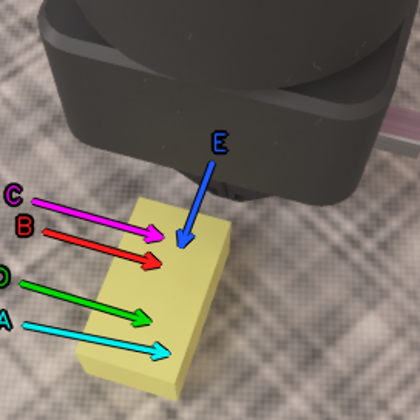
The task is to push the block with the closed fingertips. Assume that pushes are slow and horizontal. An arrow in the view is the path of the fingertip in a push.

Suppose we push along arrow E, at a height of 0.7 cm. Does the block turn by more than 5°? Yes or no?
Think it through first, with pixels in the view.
The push goes from (212, 163) to (181, 245).
In the view, it goes mostly down.
The center of mass is at (158, 298).
The push's line passes through the center of mass.
Pushing down, through the center of mass, slides it with almost no turn.
Answer: No
